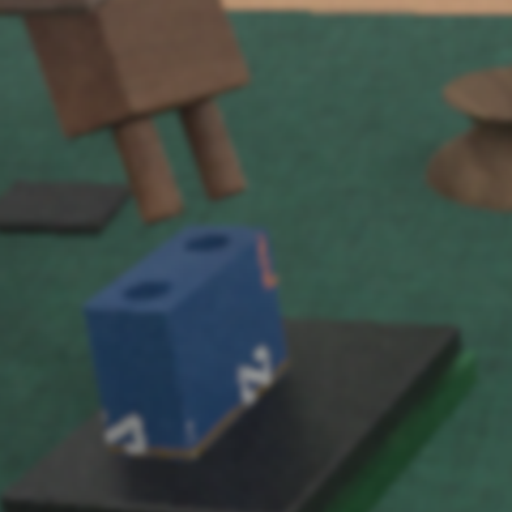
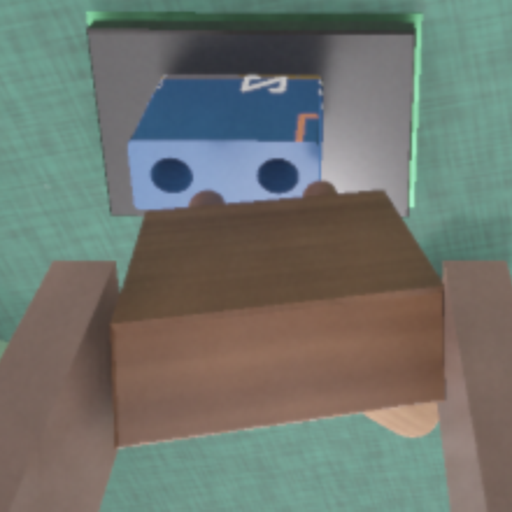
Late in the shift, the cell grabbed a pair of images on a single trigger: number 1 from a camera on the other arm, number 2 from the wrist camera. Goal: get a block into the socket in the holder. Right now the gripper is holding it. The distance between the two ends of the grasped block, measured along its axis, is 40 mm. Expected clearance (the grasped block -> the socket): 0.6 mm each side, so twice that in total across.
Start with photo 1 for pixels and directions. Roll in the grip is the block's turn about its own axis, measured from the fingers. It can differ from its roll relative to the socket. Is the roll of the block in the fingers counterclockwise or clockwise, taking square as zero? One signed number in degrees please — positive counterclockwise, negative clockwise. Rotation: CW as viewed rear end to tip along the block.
1
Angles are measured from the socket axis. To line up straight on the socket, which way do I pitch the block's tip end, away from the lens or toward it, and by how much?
Away from the lens, 18°
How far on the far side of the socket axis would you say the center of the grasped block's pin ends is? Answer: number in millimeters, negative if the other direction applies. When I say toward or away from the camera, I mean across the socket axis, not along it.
5
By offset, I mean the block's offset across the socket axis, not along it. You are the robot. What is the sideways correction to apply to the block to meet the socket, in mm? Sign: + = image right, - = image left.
-4 mm
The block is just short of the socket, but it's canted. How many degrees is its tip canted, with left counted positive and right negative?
-10°
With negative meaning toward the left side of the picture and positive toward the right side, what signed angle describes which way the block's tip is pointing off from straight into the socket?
+10°
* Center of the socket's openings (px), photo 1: (178, 266)
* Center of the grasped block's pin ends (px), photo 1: (197, 208)
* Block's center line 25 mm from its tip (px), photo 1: (131, 25)
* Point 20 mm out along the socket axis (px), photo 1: (152, 117)
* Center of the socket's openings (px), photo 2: (224, 176)
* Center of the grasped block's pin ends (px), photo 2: (263, 201)
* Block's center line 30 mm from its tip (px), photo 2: (278, 310)
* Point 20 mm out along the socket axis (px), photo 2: (197, 277)
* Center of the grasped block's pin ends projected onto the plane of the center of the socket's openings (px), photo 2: (268, 177)
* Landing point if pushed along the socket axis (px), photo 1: (204, 247)
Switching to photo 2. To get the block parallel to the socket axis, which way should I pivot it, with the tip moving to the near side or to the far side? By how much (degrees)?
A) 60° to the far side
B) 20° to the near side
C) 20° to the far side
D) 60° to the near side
B
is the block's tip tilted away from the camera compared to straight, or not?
yes
